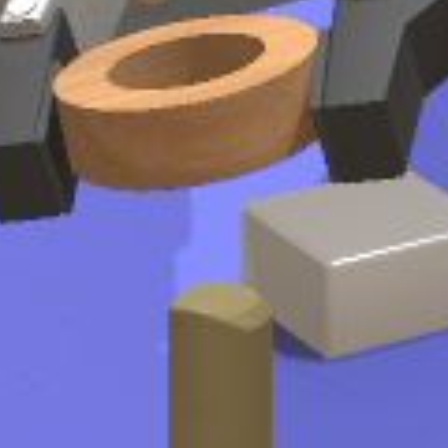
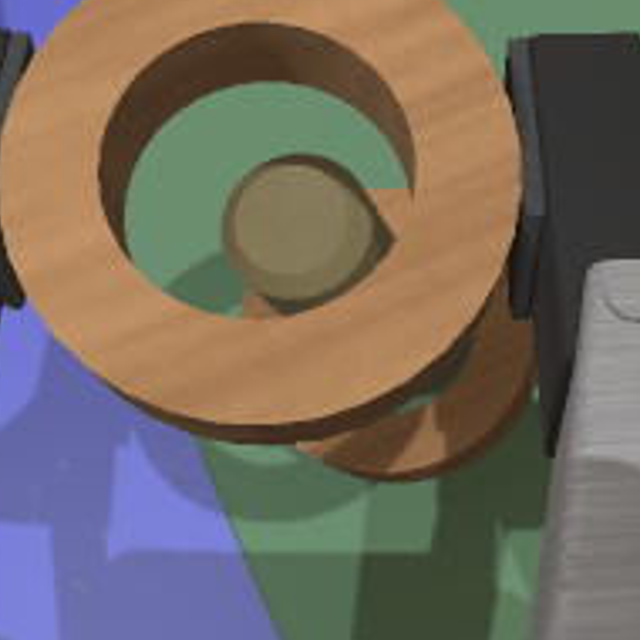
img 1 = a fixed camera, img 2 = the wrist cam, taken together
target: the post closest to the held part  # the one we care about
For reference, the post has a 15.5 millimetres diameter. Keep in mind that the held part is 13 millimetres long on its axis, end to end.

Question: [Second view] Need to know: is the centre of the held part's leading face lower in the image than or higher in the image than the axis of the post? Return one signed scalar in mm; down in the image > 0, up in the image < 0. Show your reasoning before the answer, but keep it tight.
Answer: Bottom at [267, 213], post at [290, 219]
Gap along the axis ≈ 22.5 mm
Pushed straight on, it lands at [327, 280]
Its miss has a component of 62.8 px down in the image
Scale that way ≈ 9.68 px/mm
Offset = 62.8 / 9.68 = 6.5 mm
Answer: +6.5
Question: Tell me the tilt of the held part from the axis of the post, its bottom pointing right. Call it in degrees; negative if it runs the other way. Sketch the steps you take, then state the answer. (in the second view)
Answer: Bottom at [267, 213]
10 mm back along its center line: [258, 176]
If it were straight, that would be at [233, 174]
The difference has a component of 24.1 px right
At about 12.77 px/mm, that's 24.1 / 12.77 = 1.9 mm
Its top leans asin(1.9 / 10) = 11° that way, so its bottom points left
Answer: -11
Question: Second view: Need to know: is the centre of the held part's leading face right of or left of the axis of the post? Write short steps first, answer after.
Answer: Bottom at [267, 213], post at [290, 219]
Gap along the axis ≈ 22.5 mm
Pushed straight on, it lands at [327, 280]
Its miss has a component of 38.0 px right
Scale that way ≈ 10.07 px/mm
Offset = 38.0 / 10.07 = 3.8 mm
Answer: right
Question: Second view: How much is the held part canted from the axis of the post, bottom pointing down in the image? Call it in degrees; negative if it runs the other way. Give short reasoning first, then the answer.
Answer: Bottom at [267, 213]
10 mm back along its center line: [258, 176]
If it were straight, that would be at [233, 174]
The difference has a component of 1.8 px down in the image
At about 12.3 px/mm, that's 1.8 / 12.3 = 0.1 mm
Its top leans asin(0.1 / 10) = 1° that way, so its bottom points up in the image
Answer: -1
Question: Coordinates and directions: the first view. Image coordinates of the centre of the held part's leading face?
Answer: [202, 140]
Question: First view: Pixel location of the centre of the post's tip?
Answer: [219, 298]
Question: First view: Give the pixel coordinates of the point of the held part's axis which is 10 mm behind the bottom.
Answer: [189, 77]
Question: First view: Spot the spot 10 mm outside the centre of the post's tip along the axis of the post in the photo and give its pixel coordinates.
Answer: [219, 237]
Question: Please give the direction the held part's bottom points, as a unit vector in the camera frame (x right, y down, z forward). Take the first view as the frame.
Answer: [0.15, 0.93, 0.33]
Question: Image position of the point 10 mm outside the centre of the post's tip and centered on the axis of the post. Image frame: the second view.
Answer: [264, 188]
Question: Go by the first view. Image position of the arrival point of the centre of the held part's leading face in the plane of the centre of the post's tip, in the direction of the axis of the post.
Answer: [202, 279]
